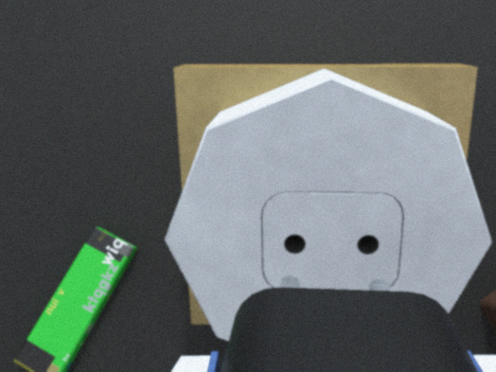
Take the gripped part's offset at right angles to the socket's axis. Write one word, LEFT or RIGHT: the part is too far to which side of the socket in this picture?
LEFT
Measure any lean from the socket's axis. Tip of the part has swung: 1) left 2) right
2
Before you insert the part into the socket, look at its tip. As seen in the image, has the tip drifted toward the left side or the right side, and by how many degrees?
The right side, 2.0 degrees
